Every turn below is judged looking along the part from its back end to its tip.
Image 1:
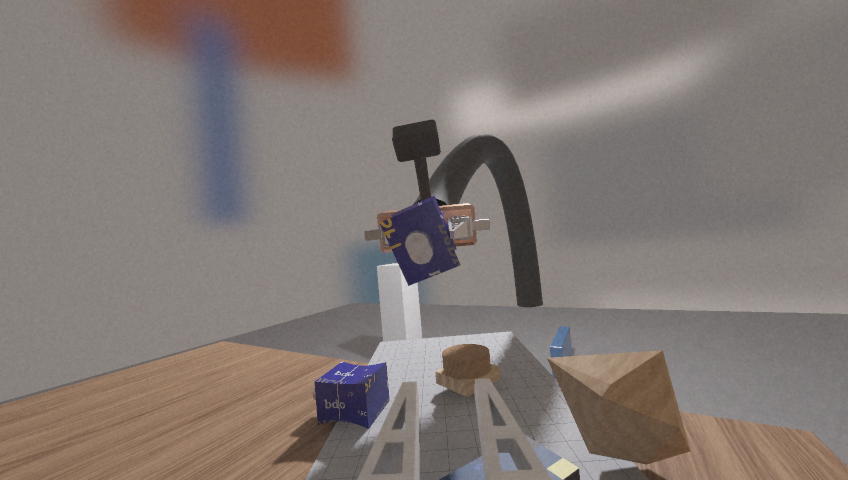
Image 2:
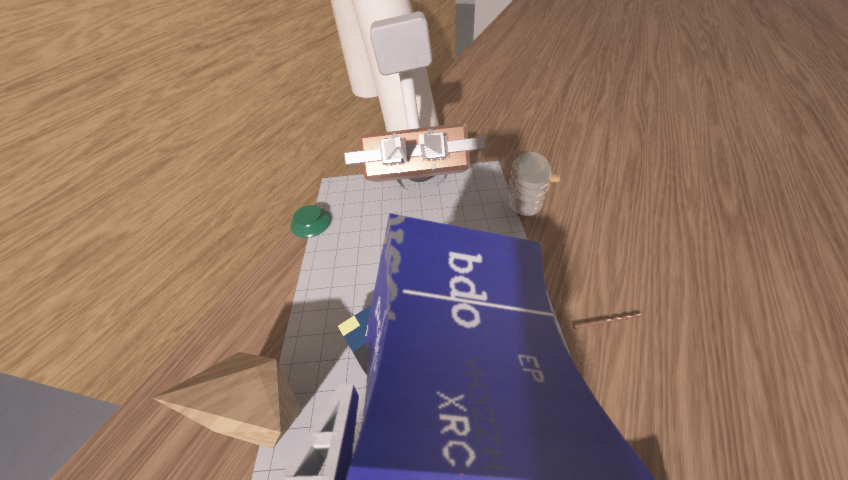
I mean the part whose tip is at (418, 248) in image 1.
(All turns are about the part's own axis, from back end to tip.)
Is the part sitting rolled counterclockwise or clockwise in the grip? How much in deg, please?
clockwise, 18 deg
